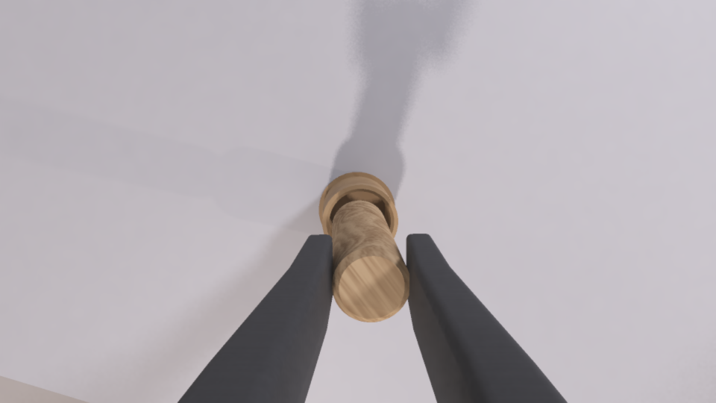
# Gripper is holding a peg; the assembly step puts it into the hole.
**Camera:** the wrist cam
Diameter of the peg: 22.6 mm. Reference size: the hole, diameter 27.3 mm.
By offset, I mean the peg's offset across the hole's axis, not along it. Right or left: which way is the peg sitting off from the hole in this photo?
left
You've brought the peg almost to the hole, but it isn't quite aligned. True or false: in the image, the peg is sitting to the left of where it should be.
True
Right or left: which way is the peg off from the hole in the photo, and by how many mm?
Left, 1.1 mm
